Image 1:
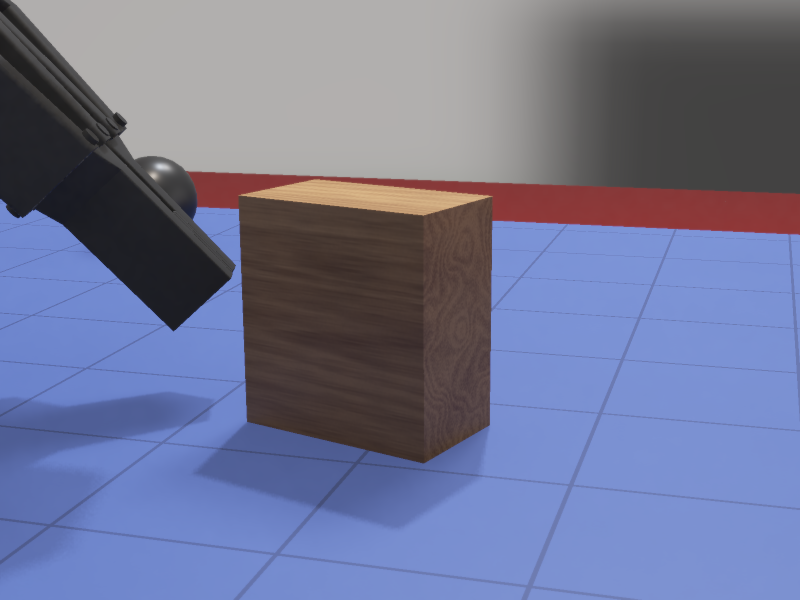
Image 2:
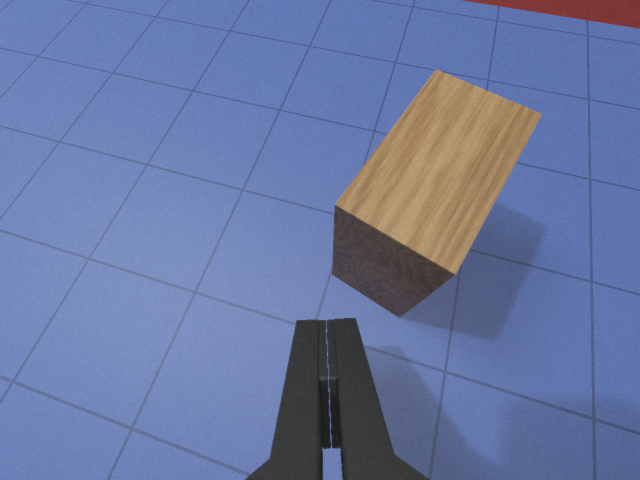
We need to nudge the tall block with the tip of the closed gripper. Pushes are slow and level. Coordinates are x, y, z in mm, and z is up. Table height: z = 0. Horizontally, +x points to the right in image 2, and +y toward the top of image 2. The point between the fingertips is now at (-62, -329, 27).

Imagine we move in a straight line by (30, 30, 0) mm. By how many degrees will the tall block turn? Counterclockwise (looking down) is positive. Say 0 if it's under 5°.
20

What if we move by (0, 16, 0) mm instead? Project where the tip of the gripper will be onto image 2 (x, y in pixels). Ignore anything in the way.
(326, 298)

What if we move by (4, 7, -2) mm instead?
(340, 328)
